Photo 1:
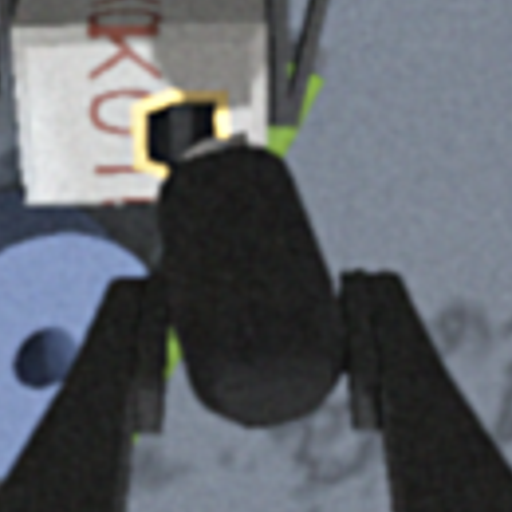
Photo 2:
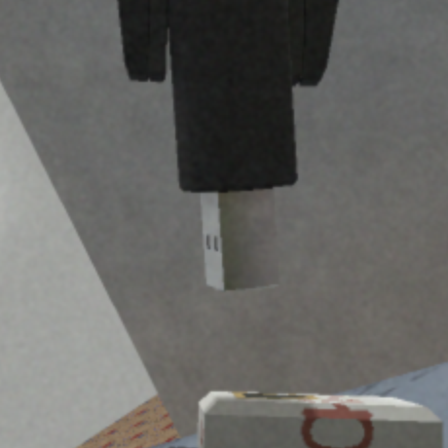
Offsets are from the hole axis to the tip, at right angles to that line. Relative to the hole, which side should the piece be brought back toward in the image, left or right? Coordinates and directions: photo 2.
Right
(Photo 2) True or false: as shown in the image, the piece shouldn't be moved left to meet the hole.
True
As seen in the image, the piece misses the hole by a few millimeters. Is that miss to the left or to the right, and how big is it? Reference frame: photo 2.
To the left, 4.2 mm
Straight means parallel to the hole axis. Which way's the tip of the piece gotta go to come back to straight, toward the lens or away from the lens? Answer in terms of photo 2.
Toward
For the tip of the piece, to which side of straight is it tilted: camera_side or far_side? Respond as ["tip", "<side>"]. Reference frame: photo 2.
["tip", "far_side"]
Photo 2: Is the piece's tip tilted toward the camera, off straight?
No.
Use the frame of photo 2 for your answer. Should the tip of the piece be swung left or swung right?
It should be swung left.
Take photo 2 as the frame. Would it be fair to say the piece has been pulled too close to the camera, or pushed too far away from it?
pulled
